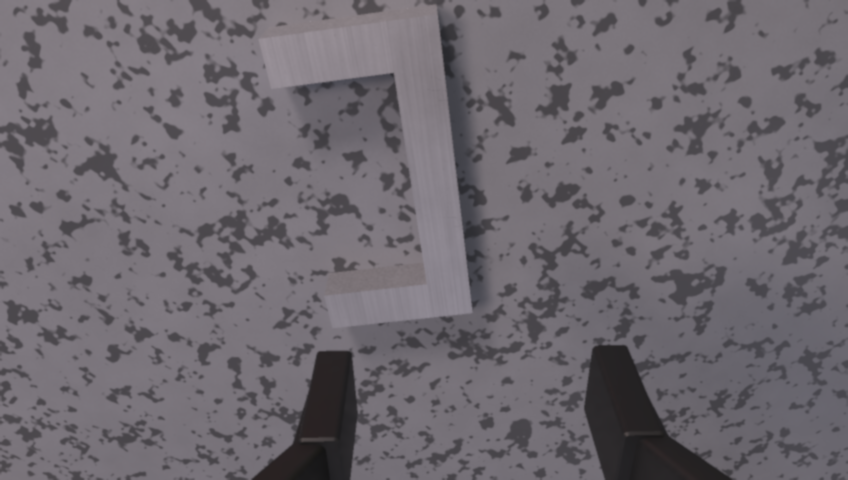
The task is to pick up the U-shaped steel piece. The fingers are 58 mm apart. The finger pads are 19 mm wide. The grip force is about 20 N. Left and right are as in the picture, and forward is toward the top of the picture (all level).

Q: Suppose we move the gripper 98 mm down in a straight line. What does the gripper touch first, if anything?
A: Nothing
